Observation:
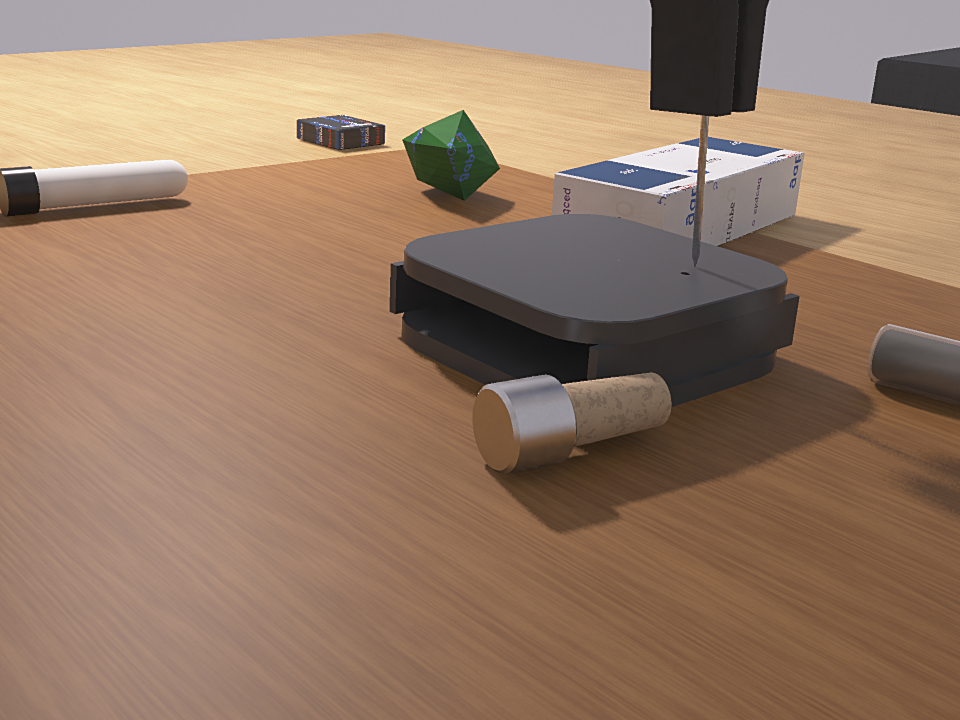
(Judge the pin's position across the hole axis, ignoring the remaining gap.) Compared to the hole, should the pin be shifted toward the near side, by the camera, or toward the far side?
Toward the near side, 7 mm.
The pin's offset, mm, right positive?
2 mm
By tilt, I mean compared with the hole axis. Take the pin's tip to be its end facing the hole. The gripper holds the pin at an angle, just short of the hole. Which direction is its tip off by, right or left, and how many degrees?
Right, 3 degrees
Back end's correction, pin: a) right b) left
a
